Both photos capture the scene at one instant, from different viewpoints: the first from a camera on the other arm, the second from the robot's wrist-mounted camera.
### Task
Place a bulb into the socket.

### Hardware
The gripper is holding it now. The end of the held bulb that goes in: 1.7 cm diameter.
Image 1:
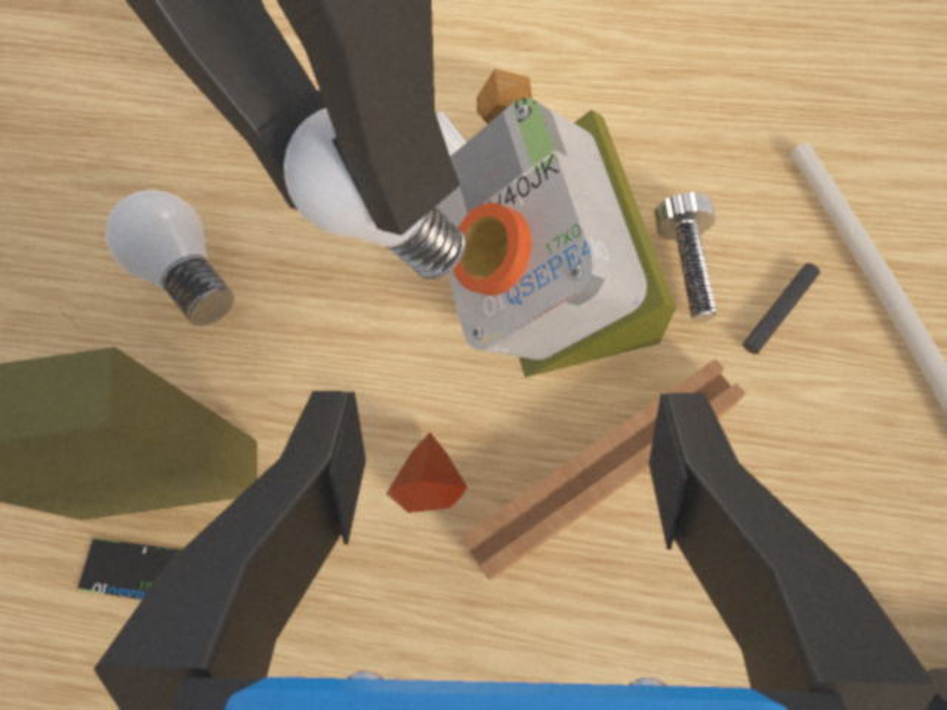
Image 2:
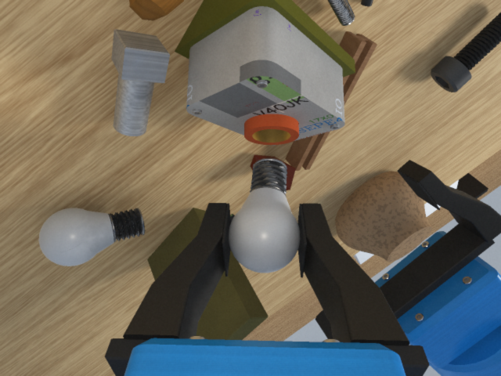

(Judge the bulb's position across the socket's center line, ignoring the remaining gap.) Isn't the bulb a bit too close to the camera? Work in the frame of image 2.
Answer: No
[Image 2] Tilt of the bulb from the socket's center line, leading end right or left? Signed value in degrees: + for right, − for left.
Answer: 4
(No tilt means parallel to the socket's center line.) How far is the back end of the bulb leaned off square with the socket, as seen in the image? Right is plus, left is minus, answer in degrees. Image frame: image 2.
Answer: -4°
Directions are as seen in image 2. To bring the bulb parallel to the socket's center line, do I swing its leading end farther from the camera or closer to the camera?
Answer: closer
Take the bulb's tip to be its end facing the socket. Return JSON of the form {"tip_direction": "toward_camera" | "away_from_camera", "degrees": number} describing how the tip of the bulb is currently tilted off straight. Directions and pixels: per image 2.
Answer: {"tip_direction": "away_from_camera", "degrees": 21}
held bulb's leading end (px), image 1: (442, 255)
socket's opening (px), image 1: (483, 247)
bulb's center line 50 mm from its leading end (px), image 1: (307, 133)
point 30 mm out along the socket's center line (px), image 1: (405, 221)
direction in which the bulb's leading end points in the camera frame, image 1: [0.58, 0.46, 0.67]
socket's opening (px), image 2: (271, 136)
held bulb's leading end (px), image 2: (270, 167)
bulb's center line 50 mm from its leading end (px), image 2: (261, 267)
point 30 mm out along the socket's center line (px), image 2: (271, 198)
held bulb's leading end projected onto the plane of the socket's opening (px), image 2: (270, 140)
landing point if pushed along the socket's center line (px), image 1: (477, 265)
